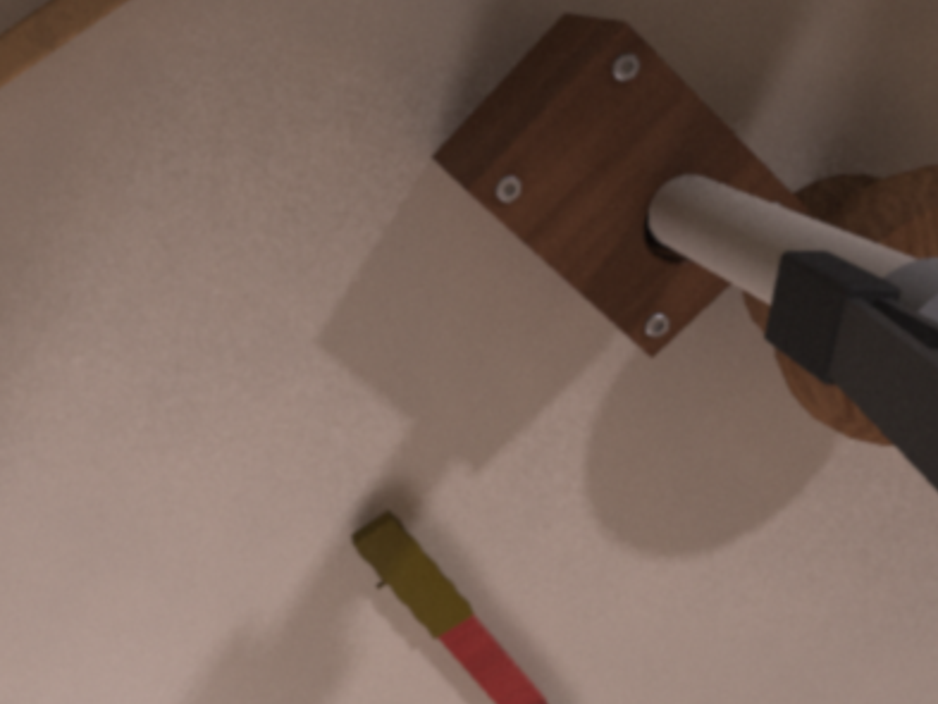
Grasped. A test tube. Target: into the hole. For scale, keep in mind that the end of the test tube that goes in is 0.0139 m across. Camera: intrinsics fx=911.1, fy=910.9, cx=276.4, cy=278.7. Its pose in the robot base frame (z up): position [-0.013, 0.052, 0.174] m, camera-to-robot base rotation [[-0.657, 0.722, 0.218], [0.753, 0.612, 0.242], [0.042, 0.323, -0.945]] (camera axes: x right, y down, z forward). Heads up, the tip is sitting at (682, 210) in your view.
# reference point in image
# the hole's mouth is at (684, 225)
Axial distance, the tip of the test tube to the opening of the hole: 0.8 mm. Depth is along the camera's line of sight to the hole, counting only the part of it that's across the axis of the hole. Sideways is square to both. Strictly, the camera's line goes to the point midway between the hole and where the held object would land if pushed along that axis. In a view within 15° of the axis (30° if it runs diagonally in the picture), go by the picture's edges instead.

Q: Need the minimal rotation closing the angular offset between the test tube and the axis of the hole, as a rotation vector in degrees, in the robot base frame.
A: [-1, 1, 0]
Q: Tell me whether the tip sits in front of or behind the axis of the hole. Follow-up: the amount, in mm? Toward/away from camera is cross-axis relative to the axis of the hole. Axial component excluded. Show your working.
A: Tip at (682, 210), hole at (684, 225)
Gap along the axis ≈ 0.8 mm
Pushed straight in, it lands at (681, 209)
Its miss has a component of 12.0 px toward the viewer
Scale that way ≈ 4.84 px/mm
Offset = 12.0 / 4.84 = 2.5 mm
Answer: in front, 2.5 mm
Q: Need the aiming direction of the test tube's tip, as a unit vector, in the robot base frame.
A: [0.02, 0.02, -1.00]
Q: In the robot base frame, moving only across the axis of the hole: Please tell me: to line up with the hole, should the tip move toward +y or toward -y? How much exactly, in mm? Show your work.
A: Move toward the bottom of the picture ≈ 2.2 mm, along [0.97, 0.22, 0.00]
Move away from the viewer ≈ 2.5 mm, along [-0.22, 0.97, 0.00]
y: 2.2 × 0.22 + 2.5 × 0.97 = 2.9 mm
Answer: +y, 2.9 mm
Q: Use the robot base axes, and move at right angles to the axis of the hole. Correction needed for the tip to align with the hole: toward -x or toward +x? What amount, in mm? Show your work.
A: Move toward the bottom of the picture ≈ 2.2 mm, along [0.97, 0.22, 0.00]
Move away from the viewer ≈ 2.5 mm, along [-0.22, 0.97, 0.00]
x: 2.2 × 0.97 + 2.5 × -0.22 = 1.6 mm
Answer: +x, 1.6 mm
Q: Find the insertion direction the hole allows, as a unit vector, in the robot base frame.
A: [0.00, 0.00, -1.00]
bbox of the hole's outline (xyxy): [645, 186, 723, 262]
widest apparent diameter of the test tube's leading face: 70 px
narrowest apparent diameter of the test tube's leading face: 60 px
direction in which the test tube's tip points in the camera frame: [-0.04, -0.30, 0.95]
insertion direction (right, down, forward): [-0.04, -0.32, 0.95]
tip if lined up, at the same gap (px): (686, 226)
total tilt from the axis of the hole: 2 degrees
